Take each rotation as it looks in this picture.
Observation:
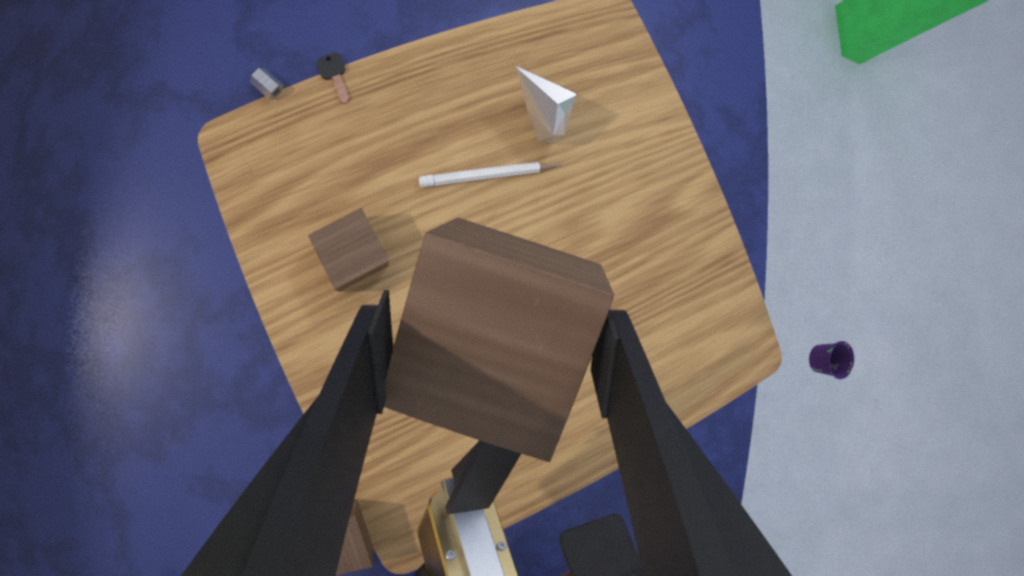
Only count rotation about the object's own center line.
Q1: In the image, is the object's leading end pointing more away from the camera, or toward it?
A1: away

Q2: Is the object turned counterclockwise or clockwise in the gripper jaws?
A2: clockwise

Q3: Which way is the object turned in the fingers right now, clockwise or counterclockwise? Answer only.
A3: clockwise
